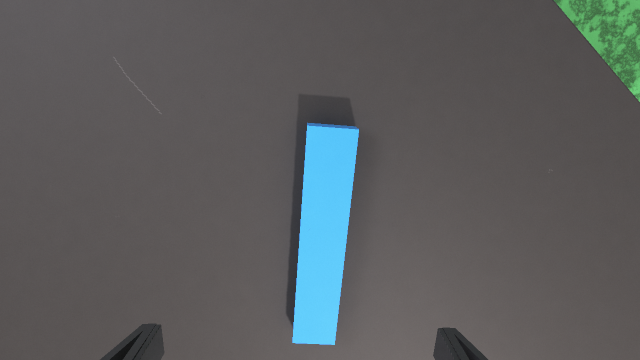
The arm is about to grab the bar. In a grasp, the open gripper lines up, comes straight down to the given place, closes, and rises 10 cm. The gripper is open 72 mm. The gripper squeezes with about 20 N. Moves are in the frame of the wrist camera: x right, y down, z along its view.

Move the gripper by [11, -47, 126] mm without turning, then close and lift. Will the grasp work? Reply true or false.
true

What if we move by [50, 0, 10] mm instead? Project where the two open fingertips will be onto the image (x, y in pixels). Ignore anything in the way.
[352, 321] and [589, 324]

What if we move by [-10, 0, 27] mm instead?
[173, 299] and [380, 303]

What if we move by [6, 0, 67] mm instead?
[245, 268] and [398, 271]

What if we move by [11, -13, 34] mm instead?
[239, 257] and [433, 261]

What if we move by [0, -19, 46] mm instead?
[218, 235] and [395, 239]

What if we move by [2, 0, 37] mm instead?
[216, 289] and [405, 293]

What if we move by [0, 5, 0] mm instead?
[163, 355] and [435, 358]
